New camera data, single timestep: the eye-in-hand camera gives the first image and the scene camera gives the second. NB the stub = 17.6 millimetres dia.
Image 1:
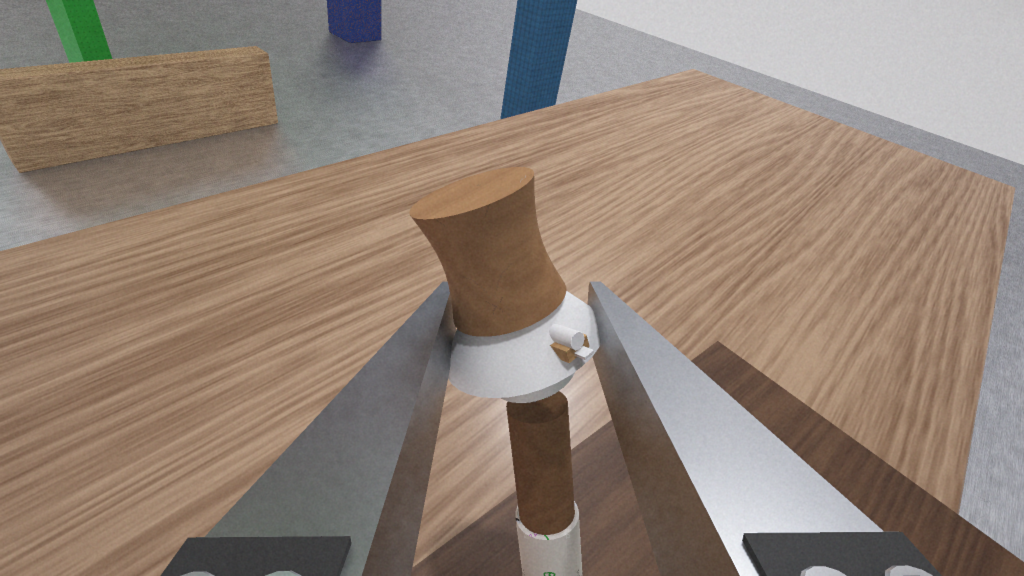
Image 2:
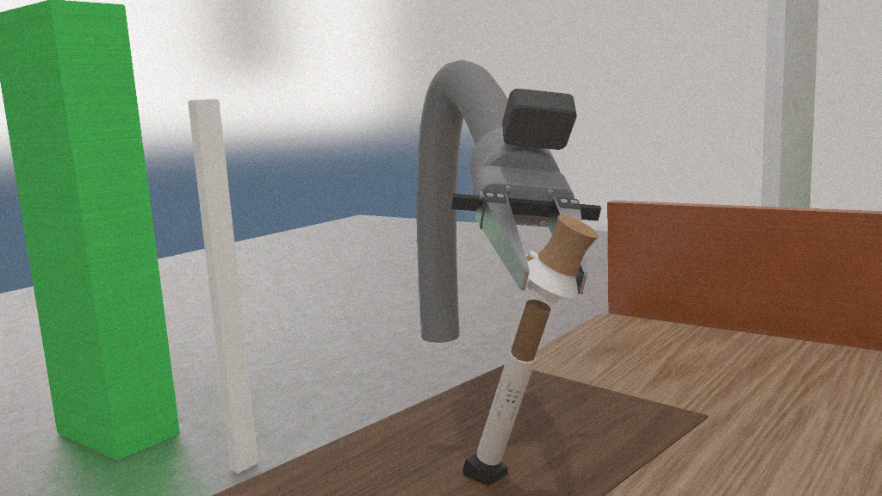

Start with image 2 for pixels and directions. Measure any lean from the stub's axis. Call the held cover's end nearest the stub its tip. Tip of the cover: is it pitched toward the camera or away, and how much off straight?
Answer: Toward, 8°

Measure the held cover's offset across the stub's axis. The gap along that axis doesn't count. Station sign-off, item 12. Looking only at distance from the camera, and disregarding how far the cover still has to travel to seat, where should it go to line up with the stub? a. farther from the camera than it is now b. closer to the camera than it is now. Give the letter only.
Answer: b

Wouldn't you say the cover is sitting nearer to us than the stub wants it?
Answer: No

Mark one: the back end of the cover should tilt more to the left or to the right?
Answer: left

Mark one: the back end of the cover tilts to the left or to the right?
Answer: right

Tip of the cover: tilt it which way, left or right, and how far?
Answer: 9° to the right
